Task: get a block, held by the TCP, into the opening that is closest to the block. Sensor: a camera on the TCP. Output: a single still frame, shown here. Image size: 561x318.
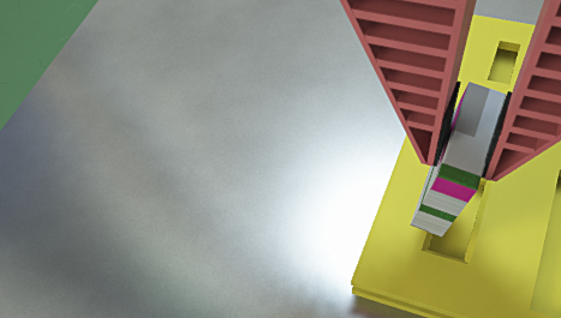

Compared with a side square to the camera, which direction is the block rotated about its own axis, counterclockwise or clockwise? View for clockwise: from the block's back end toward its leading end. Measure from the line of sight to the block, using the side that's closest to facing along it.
Counterclockwise
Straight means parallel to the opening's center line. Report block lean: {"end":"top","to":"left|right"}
{"end":"top","to":"right"}
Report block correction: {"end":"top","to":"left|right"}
{"end":"top","to":"left"}
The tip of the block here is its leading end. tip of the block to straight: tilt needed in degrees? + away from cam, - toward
-4°
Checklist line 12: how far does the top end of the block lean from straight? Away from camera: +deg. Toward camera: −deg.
-4°
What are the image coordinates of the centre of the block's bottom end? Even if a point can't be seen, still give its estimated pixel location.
[439, 190]
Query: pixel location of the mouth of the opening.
[458, 212]
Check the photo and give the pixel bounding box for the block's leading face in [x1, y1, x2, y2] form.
[411, 147, 465, 235]
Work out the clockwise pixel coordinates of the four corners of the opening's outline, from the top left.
[453, 170], [487, 179], [465, 257], [428, 247]
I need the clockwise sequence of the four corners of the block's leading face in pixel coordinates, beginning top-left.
[438, 147], [465, 157], [440, 235], [411, 225]
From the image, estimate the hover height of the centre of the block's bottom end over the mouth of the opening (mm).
13.4 mm
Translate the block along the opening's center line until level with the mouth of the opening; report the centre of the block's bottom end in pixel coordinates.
[434, 211]
